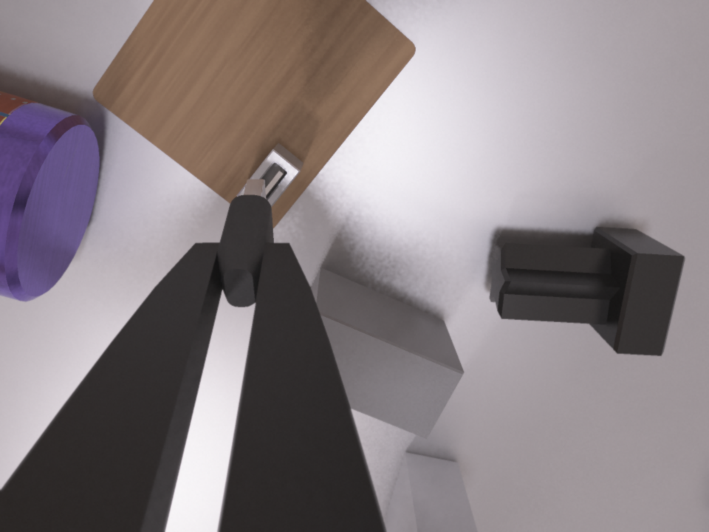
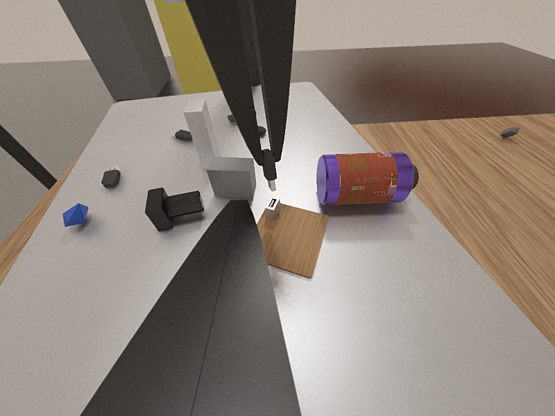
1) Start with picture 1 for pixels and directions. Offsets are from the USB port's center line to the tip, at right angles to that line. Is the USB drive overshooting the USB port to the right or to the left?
left
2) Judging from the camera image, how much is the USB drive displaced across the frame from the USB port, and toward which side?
0.6 mm toward the left
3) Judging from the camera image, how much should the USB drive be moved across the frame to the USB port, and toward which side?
0.6 mm toward the right
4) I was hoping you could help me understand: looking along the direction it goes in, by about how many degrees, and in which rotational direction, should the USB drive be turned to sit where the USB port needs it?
39° clockwise
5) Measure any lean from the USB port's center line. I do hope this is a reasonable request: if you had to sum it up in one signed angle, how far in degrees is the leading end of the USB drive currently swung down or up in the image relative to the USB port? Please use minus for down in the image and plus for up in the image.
+19°
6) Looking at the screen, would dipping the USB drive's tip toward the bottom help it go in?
Yes
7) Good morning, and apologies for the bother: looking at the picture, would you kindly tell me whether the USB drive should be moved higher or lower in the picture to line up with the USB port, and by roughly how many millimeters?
Higher, by 0.7 mm
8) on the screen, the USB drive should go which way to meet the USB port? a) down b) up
b
